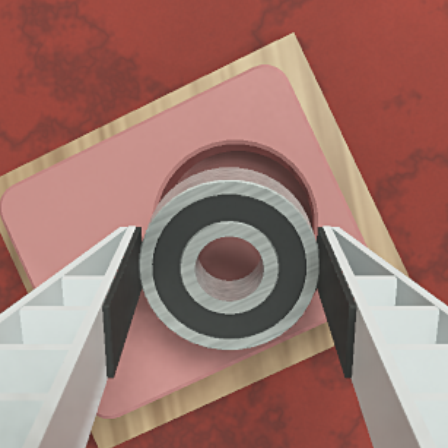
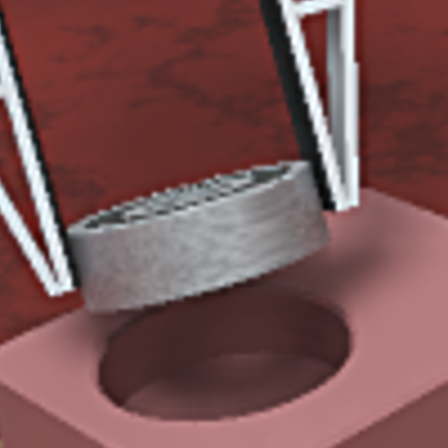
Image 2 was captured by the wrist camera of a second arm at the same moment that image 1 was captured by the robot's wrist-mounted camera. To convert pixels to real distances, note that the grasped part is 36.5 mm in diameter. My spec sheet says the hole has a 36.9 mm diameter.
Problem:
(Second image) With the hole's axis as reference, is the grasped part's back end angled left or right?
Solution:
Left

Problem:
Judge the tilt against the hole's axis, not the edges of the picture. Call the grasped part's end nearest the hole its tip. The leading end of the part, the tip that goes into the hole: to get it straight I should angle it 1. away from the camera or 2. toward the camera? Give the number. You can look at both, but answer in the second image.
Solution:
1

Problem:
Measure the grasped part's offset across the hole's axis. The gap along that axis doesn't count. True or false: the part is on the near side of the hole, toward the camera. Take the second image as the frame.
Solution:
False

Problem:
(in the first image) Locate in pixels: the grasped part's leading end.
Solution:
(229, 250)

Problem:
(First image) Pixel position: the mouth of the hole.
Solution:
(234, 223)

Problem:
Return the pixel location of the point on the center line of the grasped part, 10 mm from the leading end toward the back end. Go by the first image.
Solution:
(229, 267)

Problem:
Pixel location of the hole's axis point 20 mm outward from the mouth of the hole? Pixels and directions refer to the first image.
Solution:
(228, 219)

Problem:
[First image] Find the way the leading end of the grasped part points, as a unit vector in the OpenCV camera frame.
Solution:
[0.00, -0.34, 0.94]

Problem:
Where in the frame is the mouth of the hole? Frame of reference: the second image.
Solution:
(224, 349)

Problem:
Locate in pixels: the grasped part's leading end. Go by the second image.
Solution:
(209, 271)

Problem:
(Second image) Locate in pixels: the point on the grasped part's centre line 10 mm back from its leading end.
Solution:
(190, 205)

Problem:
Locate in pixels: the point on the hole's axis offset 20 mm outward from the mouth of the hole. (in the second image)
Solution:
(204, 225)

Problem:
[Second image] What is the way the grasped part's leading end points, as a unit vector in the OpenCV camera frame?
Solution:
[0.26, 0.96, 0.09]

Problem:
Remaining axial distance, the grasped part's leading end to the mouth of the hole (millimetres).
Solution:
9.6 mm

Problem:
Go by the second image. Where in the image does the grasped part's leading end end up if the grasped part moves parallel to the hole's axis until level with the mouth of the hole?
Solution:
(218, 329)

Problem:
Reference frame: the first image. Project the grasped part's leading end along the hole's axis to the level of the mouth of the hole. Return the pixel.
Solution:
(232, 251)

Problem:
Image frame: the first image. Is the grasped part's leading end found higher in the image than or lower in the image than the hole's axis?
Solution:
Lower
